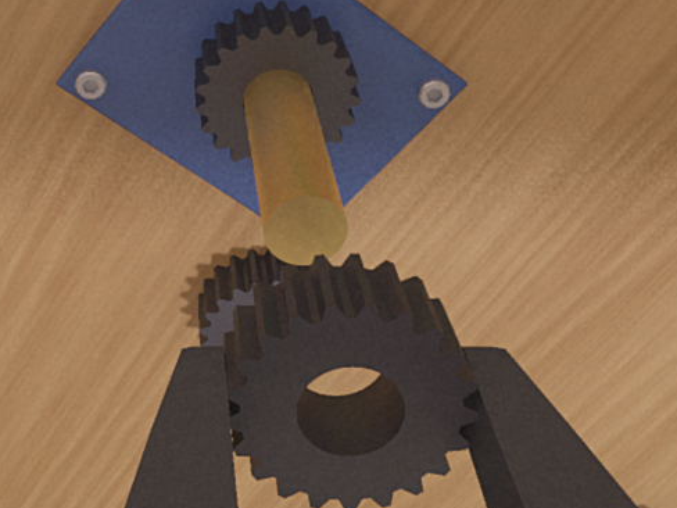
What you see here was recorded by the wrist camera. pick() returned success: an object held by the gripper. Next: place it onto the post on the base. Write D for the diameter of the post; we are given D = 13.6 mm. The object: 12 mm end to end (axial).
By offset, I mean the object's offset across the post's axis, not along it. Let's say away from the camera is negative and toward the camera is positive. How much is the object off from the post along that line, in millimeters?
-4.1 mm
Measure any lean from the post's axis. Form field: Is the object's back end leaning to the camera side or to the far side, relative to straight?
The back end leans 7° to the camera side.
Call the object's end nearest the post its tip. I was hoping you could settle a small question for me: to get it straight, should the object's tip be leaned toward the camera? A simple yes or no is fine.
Yes
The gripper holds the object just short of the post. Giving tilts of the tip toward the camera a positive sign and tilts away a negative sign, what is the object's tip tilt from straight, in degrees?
-7°
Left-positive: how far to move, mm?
0.7 mm
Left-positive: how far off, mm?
-0.7 mm
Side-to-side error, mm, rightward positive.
0.7 mm
